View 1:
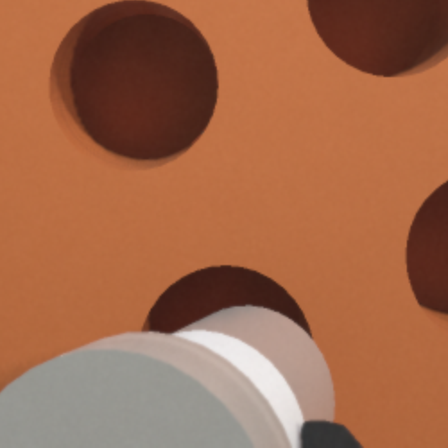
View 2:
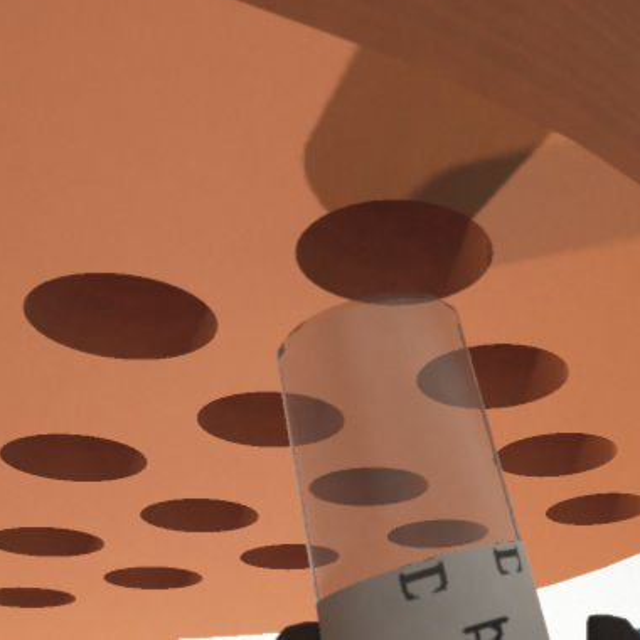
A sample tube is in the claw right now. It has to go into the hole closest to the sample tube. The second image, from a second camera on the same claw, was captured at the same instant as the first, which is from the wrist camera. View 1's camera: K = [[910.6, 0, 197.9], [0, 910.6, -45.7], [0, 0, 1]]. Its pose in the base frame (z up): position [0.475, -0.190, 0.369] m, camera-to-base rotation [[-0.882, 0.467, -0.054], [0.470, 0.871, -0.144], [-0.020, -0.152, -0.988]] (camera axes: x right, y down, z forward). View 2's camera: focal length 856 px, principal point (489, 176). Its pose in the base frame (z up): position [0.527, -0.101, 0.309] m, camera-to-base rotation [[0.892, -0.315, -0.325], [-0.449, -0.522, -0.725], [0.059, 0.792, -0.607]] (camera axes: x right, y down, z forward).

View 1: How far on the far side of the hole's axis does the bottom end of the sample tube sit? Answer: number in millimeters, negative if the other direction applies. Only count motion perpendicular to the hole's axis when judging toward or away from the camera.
1

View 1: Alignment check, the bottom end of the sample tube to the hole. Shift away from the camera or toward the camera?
Toward

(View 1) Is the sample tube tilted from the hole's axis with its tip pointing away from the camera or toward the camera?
Away

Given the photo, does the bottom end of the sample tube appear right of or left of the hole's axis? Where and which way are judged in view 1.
Right

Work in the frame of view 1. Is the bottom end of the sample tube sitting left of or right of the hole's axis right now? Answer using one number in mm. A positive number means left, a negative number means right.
-2
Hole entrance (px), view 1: (226, 357)
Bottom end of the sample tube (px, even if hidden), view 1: (251, 394)
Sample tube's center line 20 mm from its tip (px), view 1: (205, 441)
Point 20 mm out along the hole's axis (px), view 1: (228, 421)
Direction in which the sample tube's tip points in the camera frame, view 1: [0.24, 0.26, 0.94]
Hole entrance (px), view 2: (395, 257)
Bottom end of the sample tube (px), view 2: (367, 330)
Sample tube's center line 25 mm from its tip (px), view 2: (431, 618)
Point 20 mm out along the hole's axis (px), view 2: (393, 452)
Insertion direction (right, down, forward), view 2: [-0.06, -0.79, 0.61]
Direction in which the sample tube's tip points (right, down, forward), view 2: [-0.27, -0.83, 0.49]
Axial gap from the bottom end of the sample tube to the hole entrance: 9 mm
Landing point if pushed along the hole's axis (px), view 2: (370, 251)
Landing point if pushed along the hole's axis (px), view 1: (248, 369)

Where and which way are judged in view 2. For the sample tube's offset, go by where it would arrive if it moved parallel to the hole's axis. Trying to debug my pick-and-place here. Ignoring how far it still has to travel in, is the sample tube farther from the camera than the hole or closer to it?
Closer

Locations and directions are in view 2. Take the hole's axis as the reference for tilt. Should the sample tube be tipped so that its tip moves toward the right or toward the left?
Its tip should move toward the right.

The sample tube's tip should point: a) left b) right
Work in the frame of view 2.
b

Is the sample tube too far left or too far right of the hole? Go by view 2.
left

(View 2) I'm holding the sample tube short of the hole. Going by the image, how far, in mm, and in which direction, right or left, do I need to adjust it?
3 mm, right
